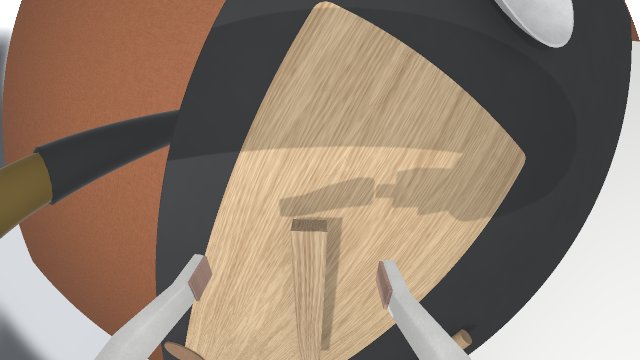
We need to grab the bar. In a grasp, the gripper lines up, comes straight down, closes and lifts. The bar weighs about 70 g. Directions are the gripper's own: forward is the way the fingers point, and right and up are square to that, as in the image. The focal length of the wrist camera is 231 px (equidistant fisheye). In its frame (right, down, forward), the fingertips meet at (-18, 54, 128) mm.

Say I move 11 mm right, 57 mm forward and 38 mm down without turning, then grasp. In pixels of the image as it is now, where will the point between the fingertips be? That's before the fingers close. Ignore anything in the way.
(311, 259)

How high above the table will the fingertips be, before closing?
9 mm

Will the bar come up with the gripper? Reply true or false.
true

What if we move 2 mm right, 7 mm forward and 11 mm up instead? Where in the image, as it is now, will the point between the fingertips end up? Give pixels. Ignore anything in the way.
(293, 249)

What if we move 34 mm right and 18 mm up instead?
(349, 248)
